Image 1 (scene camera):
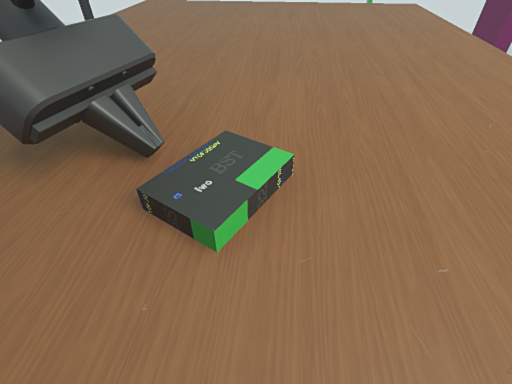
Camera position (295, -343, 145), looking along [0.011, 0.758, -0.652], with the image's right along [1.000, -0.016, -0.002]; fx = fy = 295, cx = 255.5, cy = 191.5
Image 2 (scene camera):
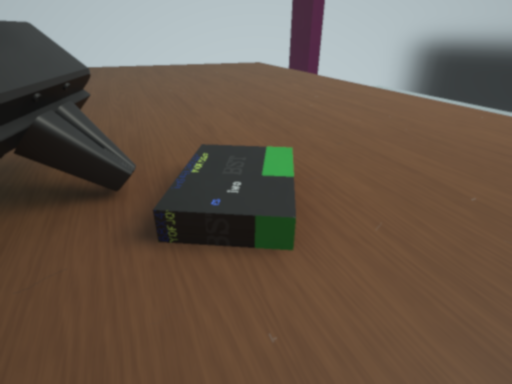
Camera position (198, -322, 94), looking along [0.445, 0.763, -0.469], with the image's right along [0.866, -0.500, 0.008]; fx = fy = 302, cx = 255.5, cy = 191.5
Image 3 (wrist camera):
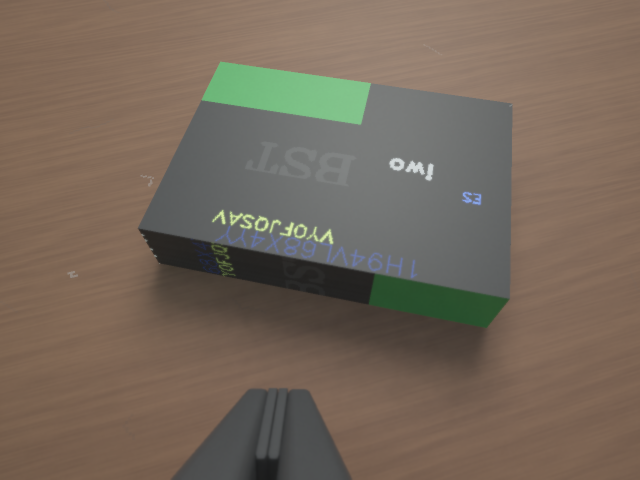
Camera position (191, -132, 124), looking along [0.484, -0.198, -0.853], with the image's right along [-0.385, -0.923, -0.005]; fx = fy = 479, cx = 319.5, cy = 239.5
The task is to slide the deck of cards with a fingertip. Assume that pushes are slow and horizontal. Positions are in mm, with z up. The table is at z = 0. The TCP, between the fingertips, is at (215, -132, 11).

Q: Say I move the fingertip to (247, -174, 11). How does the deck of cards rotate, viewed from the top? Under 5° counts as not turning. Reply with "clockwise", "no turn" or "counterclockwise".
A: counterclockwise
